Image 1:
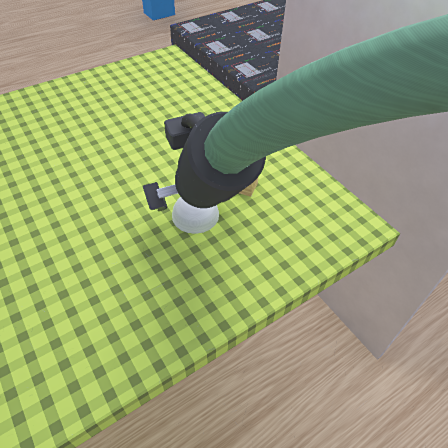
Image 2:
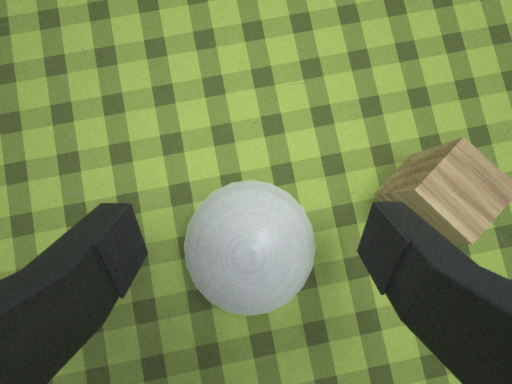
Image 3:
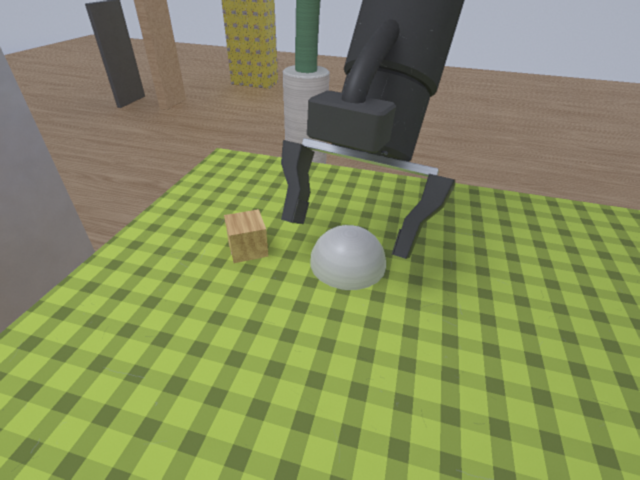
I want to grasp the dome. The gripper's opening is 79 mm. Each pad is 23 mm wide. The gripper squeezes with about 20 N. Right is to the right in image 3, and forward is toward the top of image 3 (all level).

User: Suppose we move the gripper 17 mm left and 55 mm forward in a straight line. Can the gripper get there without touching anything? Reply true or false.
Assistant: true
